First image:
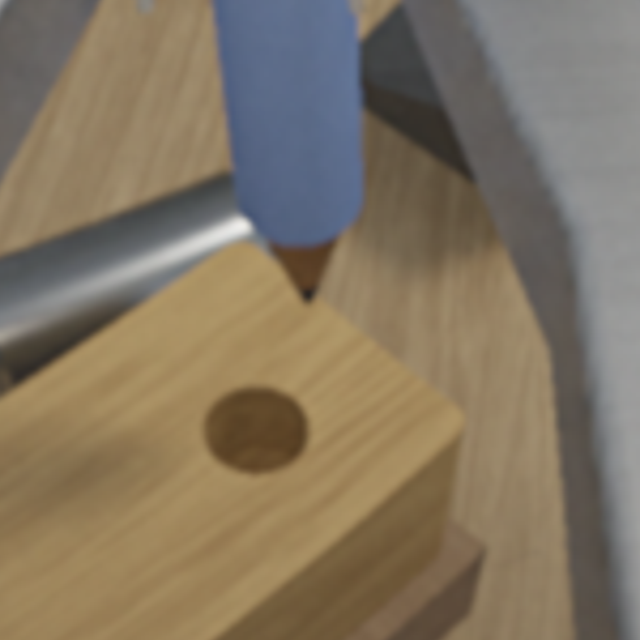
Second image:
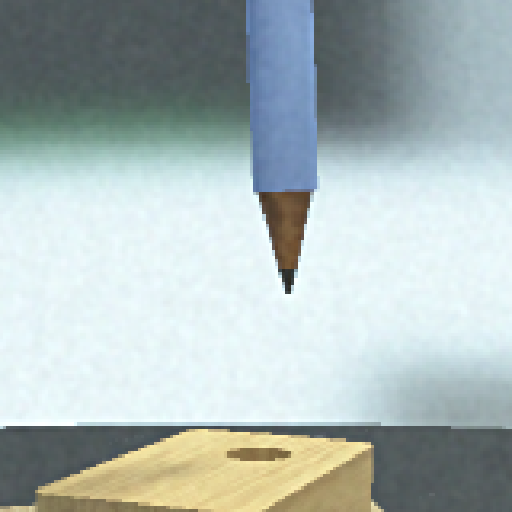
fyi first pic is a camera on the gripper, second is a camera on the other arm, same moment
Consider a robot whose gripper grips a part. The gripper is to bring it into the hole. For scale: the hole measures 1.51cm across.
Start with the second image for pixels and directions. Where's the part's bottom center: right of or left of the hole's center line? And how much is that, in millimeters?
6.4 mm right
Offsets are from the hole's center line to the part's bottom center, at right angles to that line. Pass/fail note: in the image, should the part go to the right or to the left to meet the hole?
To the left
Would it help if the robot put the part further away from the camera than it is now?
No
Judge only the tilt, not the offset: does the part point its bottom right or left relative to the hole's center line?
Right
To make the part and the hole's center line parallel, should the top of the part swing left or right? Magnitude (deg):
2° right
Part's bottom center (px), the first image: (308, 300)
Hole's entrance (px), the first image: (256, 429)
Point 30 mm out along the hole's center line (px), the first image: (250, 325)
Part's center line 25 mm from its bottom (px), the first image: (298, 184)
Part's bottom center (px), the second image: (288, 293)
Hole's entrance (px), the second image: (258, 453)
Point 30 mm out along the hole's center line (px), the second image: (258, 320)
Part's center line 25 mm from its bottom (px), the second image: (284, 181)
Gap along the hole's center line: 35.8 mm
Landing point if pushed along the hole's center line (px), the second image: (287, 451)
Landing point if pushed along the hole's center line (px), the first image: (307, 427)
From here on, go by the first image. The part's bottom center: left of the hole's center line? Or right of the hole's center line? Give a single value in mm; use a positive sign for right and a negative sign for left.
7.2
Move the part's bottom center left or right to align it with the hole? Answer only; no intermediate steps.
Left
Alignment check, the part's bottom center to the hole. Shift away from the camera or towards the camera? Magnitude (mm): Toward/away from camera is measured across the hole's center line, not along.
0.2 mm towards
